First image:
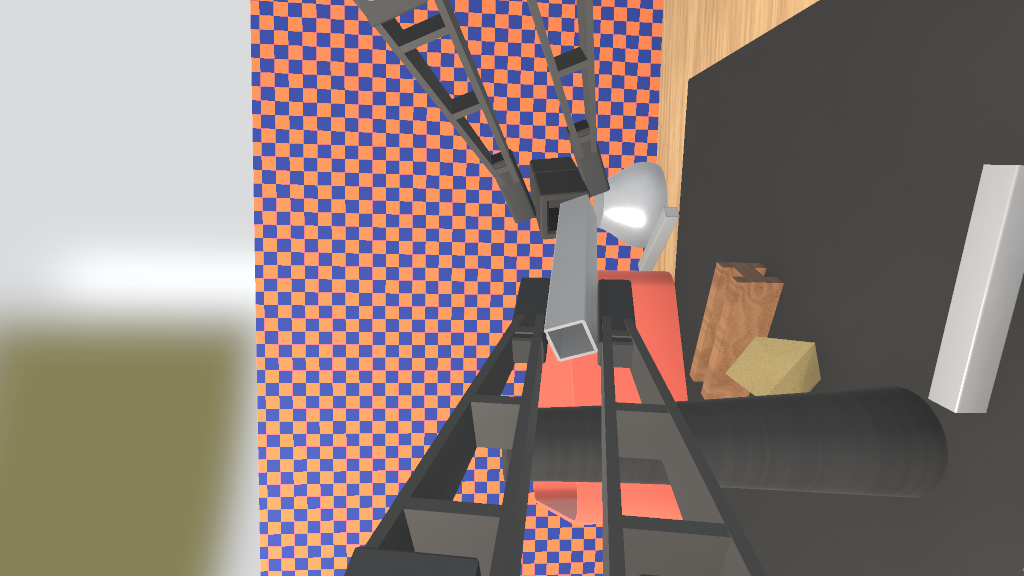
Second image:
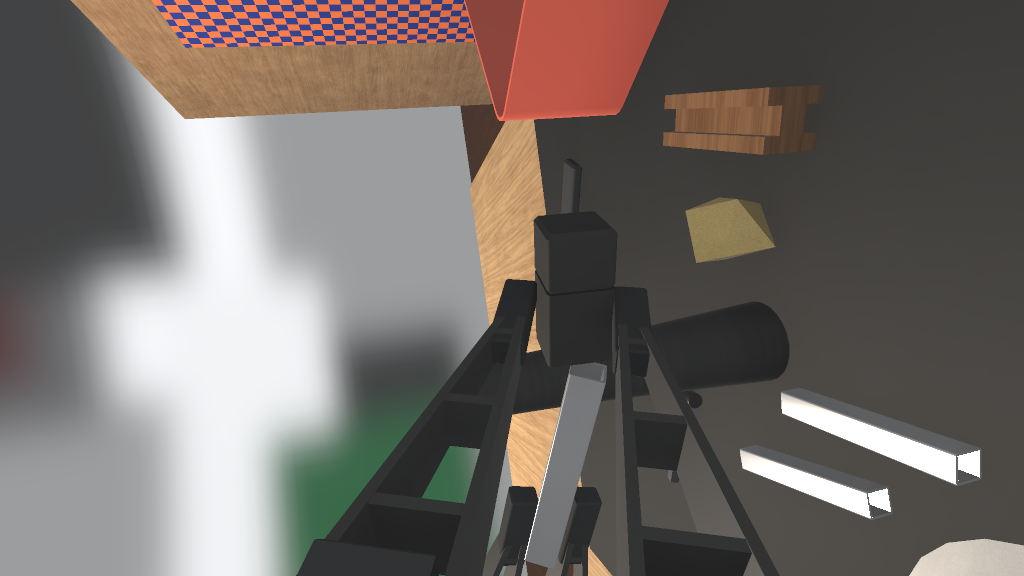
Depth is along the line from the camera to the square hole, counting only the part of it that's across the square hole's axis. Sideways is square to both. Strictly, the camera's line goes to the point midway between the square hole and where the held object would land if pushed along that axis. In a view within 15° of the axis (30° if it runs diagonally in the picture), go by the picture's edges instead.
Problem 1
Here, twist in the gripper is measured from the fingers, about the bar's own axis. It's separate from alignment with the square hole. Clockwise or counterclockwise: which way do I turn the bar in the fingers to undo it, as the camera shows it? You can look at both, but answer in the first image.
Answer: clockwise
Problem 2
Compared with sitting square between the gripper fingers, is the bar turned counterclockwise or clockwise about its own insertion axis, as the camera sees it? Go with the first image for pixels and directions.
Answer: Counterclockwise
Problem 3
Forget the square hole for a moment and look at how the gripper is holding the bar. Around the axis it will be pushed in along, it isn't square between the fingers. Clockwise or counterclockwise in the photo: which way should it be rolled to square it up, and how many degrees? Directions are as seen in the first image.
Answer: clockwise, 21 degrees
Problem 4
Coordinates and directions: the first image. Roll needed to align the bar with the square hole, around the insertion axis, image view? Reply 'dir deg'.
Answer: cw 21
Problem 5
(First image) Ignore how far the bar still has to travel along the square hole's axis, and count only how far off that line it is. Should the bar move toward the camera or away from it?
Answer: away
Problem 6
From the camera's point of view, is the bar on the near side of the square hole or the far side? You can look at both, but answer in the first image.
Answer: The near side.
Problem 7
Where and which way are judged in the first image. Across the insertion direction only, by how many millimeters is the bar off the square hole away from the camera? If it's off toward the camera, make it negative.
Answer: -2.3 mm
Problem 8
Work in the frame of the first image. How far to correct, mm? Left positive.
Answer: 4.7 mm
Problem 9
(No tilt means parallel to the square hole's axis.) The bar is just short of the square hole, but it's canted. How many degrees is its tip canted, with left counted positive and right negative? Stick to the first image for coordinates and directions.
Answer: -11°
